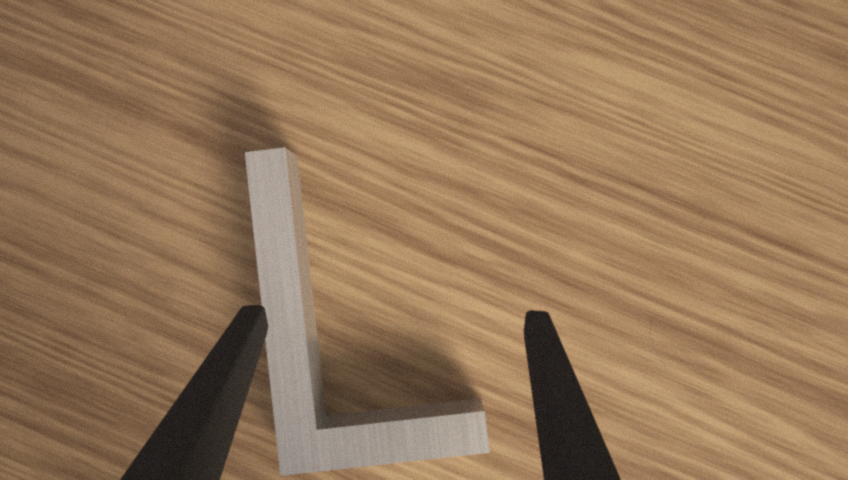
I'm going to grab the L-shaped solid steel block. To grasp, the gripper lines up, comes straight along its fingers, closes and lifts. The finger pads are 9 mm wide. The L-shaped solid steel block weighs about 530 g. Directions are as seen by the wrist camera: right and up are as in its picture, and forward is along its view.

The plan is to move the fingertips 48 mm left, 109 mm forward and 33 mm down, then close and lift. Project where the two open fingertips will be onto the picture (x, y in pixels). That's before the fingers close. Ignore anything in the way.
(223, 360) and (364, 363)

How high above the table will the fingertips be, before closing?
10 mm

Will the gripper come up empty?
No.
